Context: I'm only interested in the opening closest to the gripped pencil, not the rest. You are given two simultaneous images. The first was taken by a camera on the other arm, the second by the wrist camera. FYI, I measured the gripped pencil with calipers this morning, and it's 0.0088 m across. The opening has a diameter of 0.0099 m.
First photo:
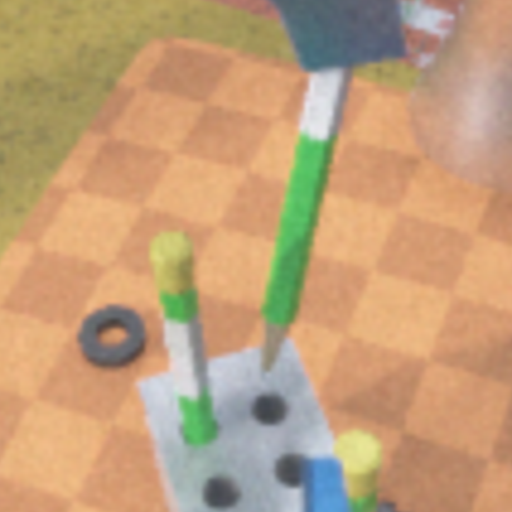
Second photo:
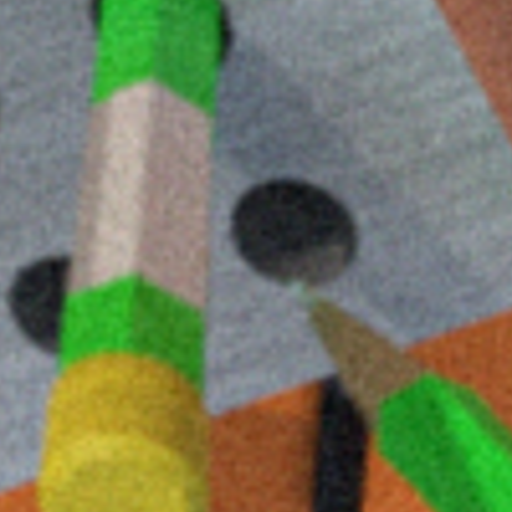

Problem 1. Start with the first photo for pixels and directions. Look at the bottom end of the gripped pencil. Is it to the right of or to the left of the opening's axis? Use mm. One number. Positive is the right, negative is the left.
-1

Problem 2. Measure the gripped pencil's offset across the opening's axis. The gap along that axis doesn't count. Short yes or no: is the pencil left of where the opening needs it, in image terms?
Yes

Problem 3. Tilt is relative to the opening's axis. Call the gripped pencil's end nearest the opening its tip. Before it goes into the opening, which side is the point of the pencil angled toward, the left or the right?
It's angled toward the left.

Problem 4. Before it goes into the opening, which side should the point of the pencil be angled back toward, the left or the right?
It should be angled back toward the right.

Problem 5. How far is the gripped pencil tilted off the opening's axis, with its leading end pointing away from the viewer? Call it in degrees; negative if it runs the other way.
-27

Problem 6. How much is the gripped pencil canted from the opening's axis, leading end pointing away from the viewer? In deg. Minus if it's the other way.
-27
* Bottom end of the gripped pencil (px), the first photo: (263, 385)
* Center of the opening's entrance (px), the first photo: (270, 409)
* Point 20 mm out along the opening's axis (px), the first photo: (267, 366)
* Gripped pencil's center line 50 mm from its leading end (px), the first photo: (303, 200)
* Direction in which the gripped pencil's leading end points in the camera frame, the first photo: [-0.20, 0.79, 0.58]
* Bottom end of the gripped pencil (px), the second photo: (291, 281)
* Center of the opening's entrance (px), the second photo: (295, 233)
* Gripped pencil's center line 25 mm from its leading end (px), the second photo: (465, 462)
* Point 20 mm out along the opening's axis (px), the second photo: (296, 345)
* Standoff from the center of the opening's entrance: 11 mm
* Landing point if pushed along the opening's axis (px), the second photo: (290, 219)
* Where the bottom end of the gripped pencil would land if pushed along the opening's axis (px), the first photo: (264, 409)

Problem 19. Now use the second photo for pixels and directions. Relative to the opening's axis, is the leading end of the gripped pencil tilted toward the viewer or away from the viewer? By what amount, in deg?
Toward, 8 degrees

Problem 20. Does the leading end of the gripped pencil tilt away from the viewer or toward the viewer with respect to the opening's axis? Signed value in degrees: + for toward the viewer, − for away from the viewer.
8

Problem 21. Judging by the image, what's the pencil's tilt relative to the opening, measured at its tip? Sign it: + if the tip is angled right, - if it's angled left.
-29°
